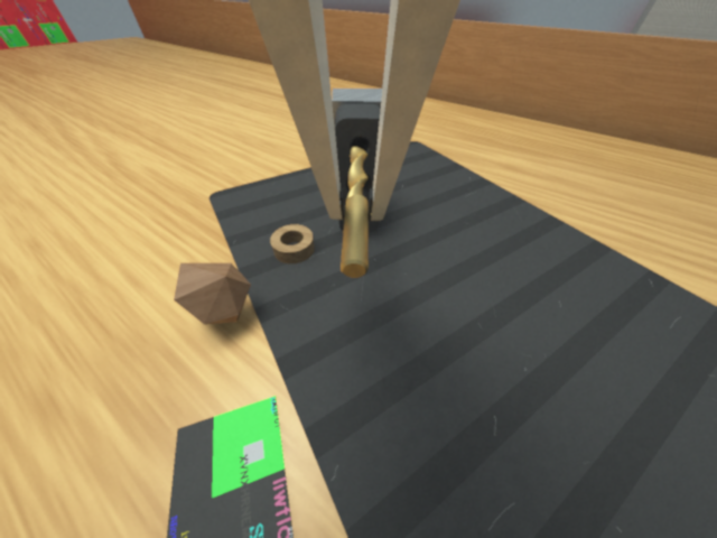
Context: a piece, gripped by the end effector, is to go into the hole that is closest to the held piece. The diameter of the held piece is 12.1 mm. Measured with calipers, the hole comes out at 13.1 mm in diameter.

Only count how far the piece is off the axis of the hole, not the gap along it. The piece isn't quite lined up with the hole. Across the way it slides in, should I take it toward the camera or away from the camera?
away
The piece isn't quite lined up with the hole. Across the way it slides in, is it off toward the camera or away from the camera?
toward
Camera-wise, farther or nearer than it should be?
Nearer
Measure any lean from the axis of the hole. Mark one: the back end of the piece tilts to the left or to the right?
left
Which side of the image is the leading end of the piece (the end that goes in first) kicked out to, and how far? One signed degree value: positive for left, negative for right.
-4°
